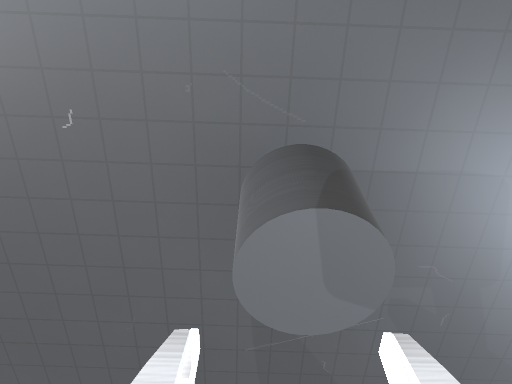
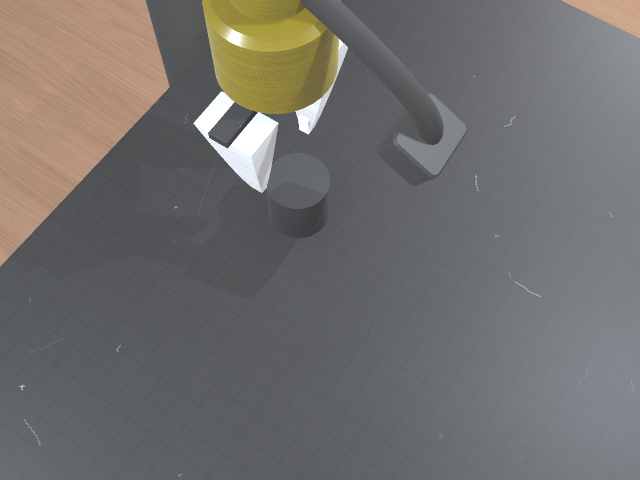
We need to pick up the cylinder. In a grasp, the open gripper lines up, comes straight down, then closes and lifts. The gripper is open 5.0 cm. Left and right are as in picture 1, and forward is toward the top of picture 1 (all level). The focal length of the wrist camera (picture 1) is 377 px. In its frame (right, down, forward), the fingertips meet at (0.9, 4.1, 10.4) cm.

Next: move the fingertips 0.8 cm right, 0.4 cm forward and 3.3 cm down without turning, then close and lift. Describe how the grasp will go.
It's held firmly, and lifts cleanly.

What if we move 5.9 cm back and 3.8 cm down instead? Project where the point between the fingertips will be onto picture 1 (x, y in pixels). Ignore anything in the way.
(278, 364)

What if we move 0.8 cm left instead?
(259, 339)

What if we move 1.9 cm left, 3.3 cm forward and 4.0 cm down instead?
(228, 171)
